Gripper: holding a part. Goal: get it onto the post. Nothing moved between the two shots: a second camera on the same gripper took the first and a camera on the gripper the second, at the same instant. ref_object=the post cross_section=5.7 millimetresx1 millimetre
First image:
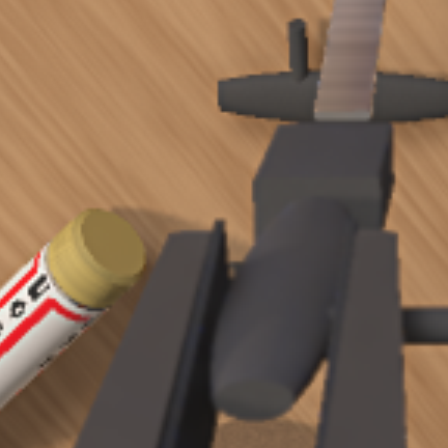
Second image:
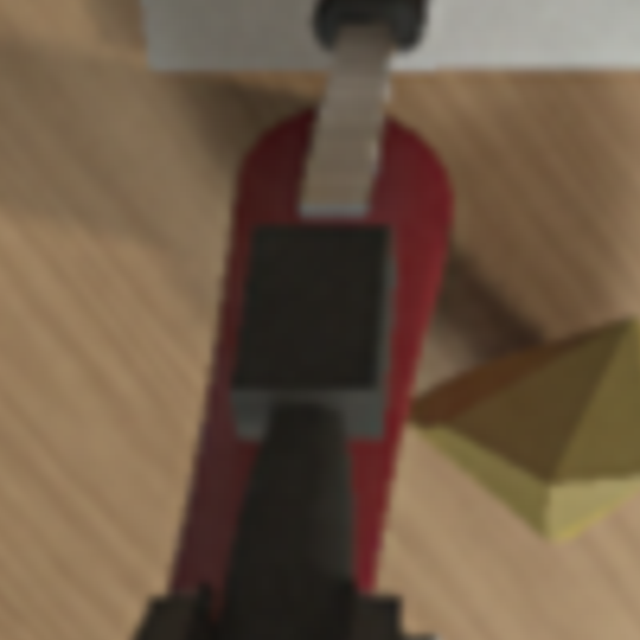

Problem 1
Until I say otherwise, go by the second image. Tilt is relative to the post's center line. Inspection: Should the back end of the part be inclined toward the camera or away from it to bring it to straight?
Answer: The back end should be inclined 20° toward the camera.

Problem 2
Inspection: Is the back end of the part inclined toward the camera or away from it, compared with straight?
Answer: The back end is inclined 20° away from the camera.

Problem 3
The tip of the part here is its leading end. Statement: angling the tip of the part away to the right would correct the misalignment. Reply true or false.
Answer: true
